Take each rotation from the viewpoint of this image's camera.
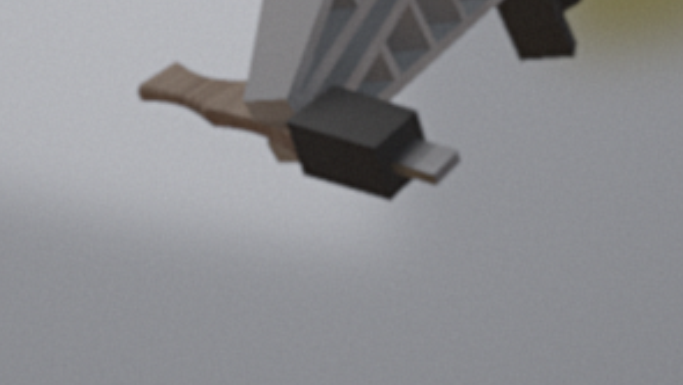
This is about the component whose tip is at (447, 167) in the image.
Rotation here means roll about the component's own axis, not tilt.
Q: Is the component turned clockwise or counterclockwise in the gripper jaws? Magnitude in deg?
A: 12 deg clockwise
